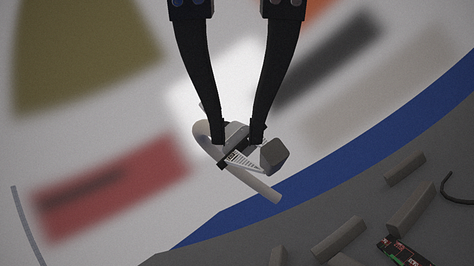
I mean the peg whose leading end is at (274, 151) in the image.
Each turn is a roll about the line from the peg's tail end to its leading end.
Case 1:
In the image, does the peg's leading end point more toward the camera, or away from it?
toward
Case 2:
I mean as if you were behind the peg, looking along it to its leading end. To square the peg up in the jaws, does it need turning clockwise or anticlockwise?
clockwise
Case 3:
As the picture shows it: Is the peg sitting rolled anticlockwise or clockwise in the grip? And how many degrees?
10° clockwise
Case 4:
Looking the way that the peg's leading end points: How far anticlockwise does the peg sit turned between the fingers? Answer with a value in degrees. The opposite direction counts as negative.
10
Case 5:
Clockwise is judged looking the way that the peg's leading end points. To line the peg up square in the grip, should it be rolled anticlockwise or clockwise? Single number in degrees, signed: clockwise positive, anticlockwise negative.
10
